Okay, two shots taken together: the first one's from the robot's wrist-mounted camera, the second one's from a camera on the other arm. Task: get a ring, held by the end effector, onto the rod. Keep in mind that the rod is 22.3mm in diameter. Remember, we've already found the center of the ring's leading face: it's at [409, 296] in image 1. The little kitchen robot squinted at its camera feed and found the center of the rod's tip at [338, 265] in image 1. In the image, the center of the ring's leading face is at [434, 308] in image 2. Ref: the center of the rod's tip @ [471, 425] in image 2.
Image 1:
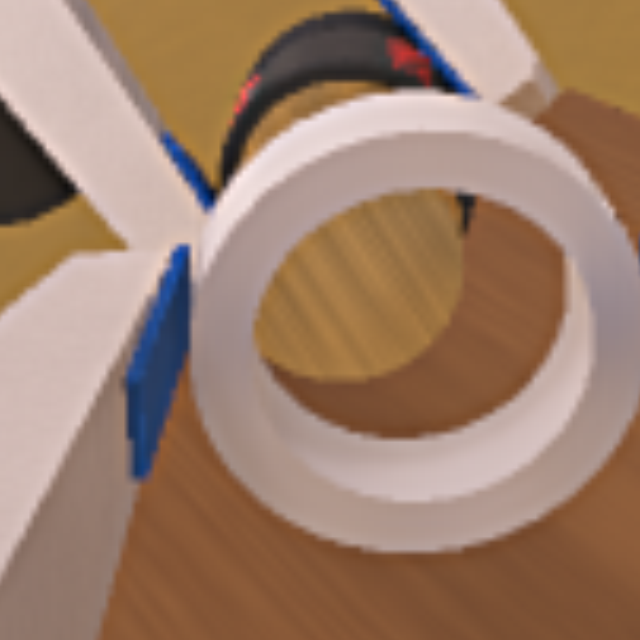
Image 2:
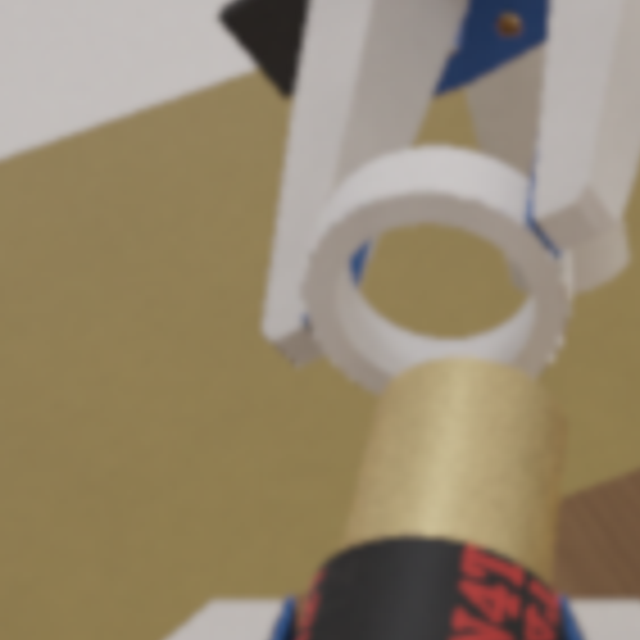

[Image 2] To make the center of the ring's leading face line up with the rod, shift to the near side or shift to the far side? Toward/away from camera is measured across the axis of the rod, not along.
Near side

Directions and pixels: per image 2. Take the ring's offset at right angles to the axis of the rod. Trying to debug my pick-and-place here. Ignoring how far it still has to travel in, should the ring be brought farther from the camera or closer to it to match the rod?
Closer

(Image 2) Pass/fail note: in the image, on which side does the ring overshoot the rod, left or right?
Left

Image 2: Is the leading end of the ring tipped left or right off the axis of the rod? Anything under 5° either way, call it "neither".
neither

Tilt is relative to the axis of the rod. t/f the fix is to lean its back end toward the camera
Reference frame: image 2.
true

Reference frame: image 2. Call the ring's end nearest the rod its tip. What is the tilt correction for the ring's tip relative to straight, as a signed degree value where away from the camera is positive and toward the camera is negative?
+6.8°
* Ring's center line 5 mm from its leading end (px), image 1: [416, 322]
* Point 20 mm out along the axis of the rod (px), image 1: [330, 347]
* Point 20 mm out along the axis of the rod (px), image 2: [492, 307]
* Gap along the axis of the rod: 19 mm
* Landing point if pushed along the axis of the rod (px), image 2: [409, 421]
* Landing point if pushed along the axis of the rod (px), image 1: [407, 222]
